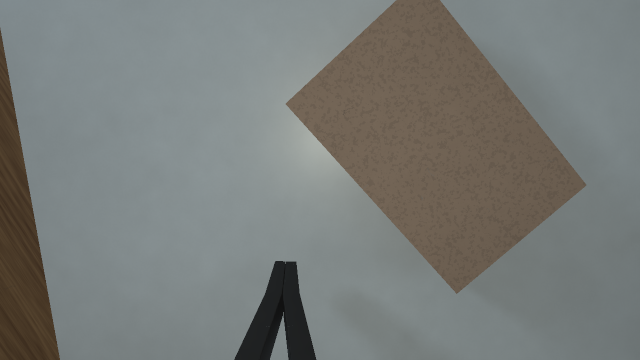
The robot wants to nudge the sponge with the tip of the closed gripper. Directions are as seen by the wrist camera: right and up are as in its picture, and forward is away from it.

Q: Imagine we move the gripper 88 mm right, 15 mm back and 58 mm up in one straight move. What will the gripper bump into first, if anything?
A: The sponge

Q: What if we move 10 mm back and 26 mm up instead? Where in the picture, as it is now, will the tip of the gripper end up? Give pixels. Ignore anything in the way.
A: (283, 214)
